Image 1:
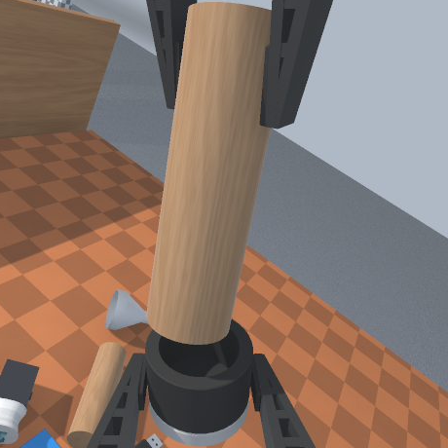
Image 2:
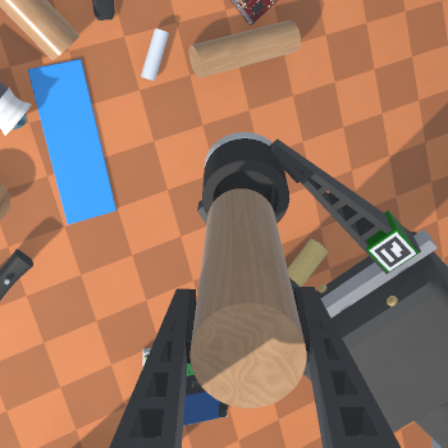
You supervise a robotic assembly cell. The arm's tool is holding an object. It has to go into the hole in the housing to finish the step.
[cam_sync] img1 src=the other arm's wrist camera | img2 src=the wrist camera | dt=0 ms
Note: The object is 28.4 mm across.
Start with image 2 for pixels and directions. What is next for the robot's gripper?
Swing the object's back end 14° away from the viewer, pivoting on its tip. Move the object 2.5 mm to the right and 3.0 mm toward the viewer. Then guide it straight in.
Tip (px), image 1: (187, 320)
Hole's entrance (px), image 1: (198, 344)
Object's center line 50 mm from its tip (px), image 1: (212, 175)
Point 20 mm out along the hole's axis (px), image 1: (199, 299)
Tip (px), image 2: (241, 221)
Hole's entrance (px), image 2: (245, 199)
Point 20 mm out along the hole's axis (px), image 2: (247, 226)
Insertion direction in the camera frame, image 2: [0.02, -0.41, 0.91]
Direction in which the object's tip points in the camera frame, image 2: [0.03, -0.18, 0.98]
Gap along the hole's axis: 12.0 mm
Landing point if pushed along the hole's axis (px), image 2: (240, 205)
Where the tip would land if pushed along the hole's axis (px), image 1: (188, 346)
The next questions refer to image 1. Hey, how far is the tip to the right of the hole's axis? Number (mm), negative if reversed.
-3.8
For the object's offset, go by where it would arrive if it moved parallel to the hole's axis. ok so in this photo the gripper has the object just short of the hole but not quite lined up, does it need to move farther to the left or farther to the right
farther to the right
